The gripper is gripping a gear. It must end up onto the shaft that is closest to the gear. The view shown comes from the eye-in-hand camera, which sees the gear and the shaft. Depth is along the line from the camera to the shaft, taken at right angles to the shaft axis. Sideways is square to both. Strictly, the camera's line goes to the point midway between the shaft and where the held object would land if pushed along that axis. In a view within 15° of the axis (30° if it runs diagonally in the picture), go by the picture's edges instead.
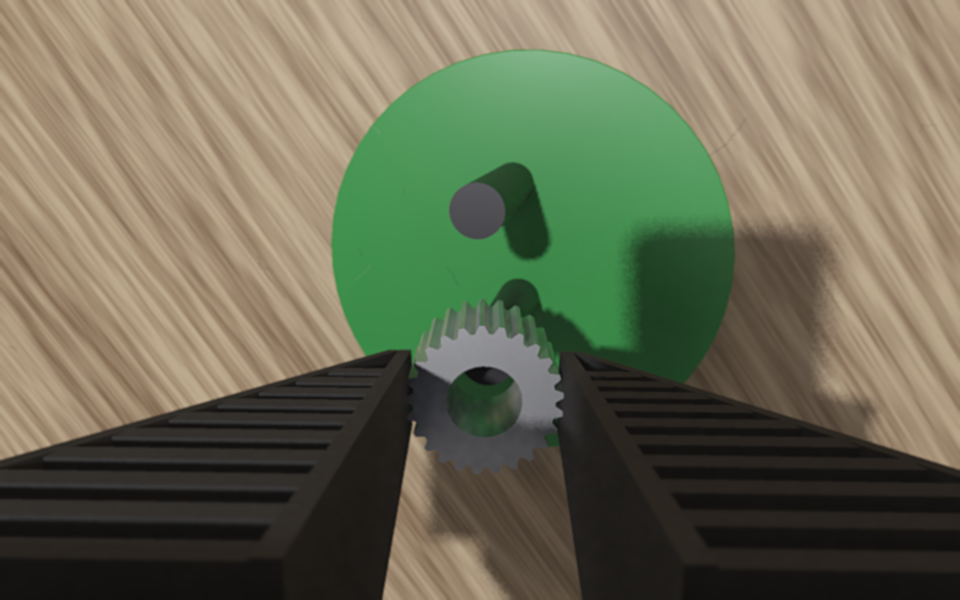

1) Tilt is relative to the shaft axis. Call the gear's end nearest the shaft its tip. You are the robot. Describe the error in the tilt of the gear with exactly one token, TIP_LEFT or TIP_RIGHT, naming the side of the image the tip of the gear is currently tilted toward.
TIP_LEFT
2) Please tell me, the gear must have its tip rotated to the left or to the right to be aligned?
To the right.
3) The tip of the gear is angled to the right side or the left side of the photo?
It is angled to the left side.
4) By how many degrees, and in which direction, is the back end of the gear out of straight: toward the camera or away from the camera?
5°, toward the camera
